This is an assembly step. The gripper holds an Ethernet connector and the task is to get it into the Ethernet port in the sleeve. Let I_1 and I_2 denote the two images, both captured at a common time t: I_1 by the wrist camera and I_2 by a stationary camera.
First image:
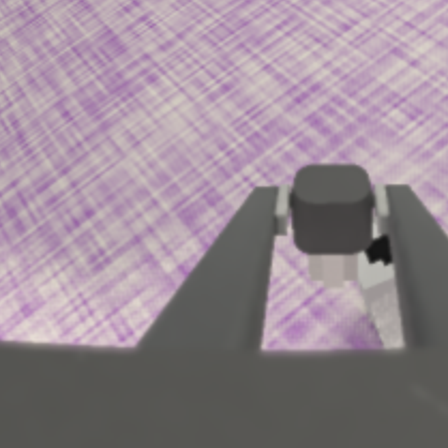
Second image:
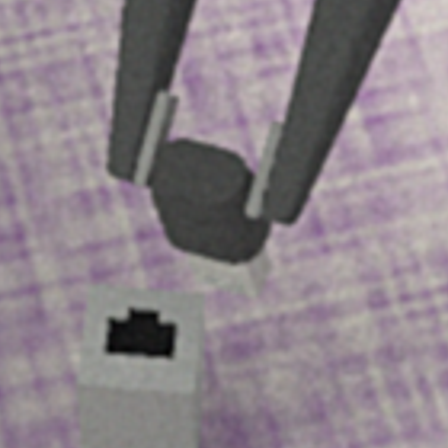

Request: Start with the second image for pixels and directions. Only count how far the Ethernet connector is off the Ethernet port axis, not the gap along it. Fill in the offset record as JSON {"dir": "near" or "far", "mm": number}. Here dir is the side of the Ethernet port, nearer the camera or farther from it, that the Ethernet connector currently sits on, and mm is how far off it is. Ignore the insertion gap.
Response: {"dir": "far", "mm": 6.3}
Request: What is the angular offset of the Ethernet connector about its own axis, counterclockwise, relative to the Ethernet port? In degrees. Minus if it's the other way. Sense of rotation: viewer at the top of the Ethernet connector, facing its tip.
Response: -18
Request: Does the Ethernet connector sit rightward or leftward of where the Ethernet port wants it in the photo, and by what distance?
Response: Rightward, 16.2 mm
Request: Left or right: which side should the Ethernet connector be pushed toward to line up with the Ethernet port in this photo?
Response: left
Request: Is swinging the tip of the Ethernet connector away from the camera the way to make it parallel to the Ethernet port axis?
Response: Yes
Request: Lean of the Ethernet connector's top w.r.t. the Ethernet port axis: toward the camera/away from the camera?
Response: Away
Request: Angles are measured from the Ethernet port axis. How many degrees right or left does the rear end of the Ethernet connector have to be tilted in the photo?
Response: 11° right.
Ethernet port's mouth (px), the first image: [386, 245]
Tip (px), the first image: [333, 269]
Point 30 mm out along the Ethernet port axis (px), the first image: [367, 177]
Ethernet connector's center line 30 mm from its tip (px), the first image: [332, 193]
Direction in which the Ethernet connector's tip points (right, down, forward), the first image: [0.00, 0.68, 0.74]
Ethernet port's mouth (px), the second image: [141, 338]
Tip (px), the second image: [234, 275]
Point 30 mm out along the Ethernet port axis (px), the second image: [138, 254]
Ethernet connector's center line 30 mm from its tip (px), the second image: [201, 182]
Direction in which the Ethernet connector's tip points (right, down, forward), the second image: [0.14, 0.52, 0.84]
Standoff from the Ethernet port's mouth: 11.1 mm
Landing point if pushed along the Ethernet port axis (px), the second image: [234, 306]
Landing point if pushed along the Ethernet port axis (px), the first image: [342, 291]
